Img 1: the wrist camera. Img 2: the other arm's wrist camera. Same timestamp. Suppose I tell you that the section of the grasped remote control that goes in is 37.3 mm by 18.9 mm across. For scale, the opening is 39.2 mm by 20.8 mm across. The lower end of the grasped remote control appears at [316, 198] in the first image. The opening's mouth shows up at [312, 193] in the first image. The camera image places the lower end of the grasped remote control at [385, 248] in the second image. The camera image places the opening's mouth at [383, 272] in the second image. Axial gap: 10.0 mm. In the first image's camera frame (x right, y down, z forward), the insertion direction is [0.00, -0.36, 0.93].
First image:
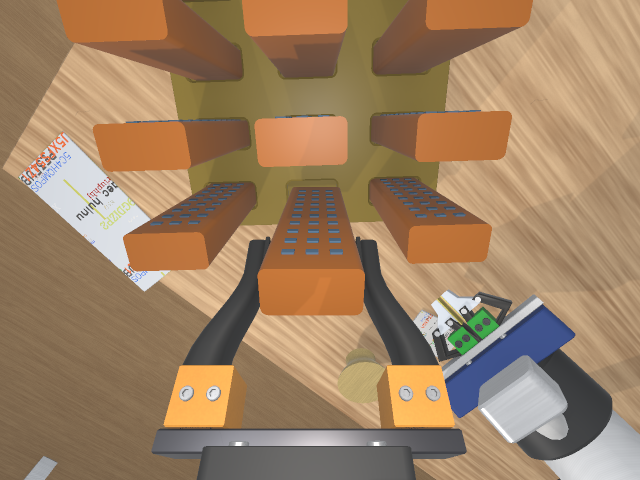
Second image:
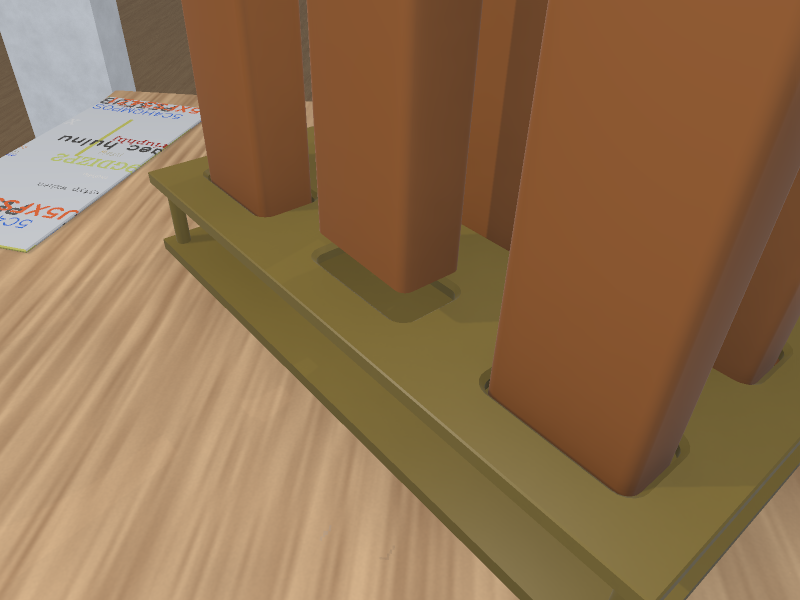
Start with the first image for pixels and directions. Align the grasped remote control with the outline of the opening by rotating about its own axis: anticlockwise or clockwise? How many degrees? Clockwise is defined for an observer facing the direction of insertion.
2° anticlockwise

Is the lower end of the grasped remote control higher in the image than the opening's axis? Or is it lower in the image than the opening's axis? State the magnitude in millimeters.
1.7 mm lower

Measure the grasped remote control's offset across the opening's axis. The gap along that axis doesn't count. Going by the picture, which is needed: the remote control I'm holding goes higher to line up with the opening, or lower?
higher
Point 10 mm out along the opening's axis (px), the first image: [312, 196]
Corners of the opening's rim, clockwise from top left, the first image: [287, 181], [336, 180], [337, 205], [288, 207]
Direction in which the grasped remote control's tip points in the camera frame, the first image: [0.00, -0.36, 0.93]
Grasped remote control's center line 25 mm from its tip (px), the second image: [387, 158]
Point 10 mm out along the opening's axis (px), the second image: [384, 241]
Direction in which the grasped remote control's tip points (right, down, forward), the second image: [-0.03, 0.80, 0.60]
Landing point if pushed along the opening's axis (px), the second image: [385, 279]
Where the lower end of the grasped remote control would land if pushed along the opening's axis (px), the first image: [316, 195]

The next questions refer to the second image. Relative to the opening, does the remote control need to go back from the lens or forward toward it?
Back from the lens, 3.4 mm.

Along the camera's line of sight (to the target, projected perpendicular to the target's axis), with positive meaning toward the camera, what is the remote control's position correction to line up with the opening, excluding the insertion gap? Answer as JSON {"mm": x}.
{"mm": -3.4}
